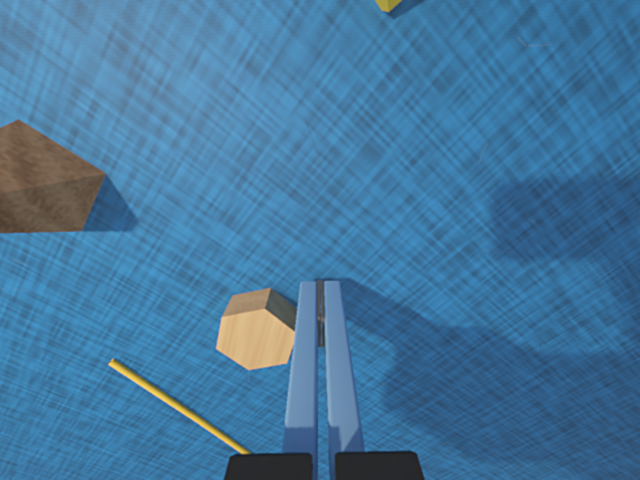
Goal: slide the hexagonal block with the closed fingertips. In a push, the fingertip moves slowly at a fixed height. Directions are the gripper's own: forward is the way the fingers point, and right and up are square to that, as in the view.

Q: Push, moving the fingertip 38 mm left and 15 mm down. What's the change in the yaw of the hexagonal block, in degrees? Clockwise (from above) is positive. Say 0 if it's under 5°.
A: -34
